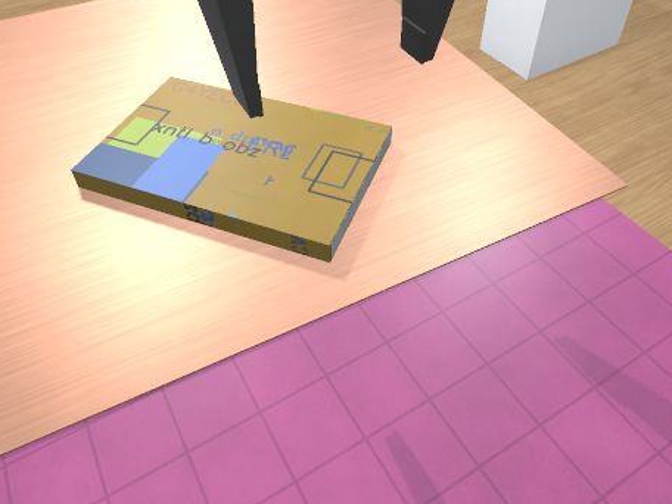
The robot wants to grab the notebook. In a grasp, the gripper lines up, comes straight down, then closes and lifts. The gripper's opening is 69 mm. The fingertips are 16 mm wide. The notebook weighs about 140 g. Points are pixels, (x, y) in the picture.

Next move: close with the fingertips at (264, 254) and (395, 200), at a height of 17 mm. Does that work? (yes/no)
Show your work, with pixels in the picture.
Way in: clear.
Between the pads: nothing. They close 4 mm short of it.
Answer: no
